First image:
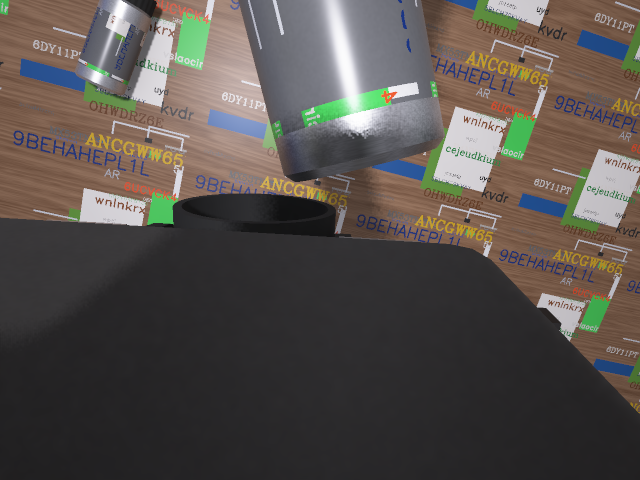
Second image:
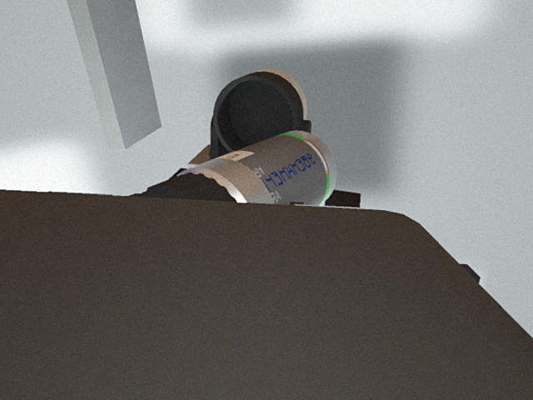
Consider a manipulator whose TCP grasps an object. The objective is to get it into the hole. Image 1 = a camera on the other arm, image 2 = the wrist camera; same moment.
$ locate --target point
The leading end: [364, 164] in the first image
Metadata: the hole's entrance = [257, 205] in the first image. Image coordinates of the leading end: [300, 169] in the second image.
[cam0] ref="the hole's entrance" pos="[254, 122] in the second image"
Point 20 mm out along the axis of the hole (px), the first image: [257, 131]
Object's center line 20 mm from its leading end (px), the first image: [344, 75]
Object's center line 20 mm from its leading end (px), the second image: [279, 182]
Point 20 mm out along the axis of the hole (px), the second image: [240, 133]
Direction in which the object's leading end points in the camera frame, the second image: [0.53, -0.33, 0.78]
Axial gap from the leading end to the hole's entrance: 14.1 mm
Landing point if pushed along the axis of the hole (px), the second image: [305, 159]
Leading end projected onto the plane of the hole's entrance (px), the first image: [359, 224]
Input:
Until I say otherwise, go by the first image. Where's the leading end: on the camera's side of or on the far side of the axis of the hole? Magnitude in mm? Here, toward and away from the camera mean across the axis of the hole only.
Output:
17.7 mm to the camera's side
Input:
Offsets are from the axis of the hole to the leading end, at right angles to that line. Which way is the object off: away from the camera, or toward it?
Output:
toward
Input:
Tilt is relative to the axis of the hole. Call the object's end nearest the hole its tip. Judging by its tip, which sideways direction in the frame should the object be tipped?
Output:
Left
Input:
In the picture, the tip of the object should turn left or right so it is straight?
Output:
left
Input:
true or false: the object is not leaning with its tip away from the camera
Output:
true
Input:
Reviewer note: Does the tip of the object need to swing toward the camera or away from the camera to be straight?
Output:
The tip needs to swing 3.9° away from the camera.
